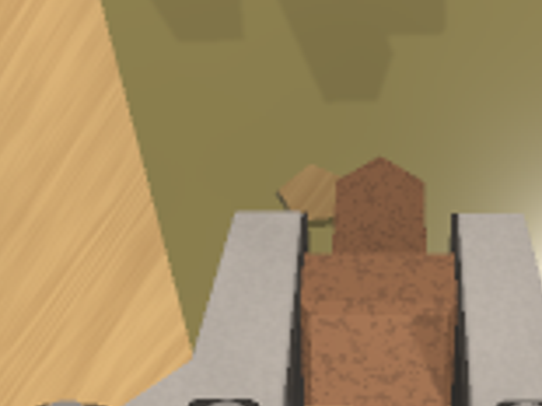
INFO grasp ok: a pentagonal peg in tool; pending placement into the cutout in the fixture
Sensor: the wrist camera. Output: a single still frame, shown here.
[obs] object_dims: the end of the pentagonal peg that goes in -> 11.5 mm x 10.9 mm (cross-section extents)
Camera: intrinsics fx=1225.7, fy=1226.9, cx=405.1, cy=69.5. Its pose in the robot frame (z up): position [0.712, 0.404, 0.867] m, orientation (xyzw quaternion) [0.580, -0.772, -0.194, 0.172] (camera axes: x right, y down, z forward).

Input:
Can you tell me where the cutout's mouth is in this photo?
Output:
(317, 199)
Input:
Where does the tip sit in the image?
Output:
(380, 192)
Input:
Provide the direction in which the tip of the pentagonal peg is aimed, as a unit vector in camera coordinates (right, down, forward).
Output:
[-0.01, -0.56, 0.83]
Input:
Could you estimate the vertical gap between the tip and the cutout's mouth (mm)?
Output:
11.5 mm
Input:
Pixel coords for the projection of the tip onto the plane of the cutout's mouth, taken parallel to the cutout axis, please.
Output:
(378, 143)
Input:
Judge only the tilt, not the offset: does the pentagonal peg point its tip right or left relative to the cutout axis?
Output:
right
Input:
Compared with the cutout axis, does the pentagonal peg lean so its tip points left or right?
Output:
right
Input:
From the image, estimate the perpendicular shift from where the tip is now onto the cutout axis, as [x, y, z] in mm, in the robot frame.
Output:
[-6.5, 11.0, 0.0]
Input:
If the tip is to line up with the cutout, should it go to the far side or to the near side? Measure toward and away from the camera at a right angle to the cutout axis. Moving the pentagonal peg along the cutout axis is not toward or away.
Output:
far side
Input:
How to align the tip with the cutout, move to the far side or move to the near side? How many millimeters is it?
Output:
far side, 9.4 mm
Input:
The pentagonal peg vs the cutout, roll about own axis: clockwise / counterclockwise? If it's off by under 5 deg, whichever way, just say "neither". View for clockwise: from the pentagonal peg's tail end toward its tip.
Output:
clockwise
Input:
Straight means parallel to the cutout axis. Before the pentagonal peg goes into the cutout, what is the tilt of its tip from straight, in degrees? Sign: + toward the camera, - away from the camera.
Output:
+4°
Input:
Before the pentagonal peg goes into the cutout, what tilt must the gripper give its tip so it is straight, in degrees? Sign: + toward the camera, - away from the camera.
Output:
-4°
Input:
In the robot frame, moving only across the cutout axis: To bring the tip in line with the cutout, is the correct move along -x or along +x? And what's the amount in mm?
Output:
-x, 6.5 mm
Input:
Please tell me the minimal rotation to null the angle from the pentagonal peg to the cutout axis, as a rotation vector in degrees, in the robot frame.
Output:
[3, 3, 0]
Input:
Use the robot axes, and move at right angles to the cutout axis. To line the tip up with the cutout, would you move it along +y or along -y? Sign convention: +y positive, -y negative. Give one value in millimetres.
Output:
11.0
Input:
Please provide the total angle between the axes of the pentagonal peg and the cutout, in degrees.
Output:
4 deg
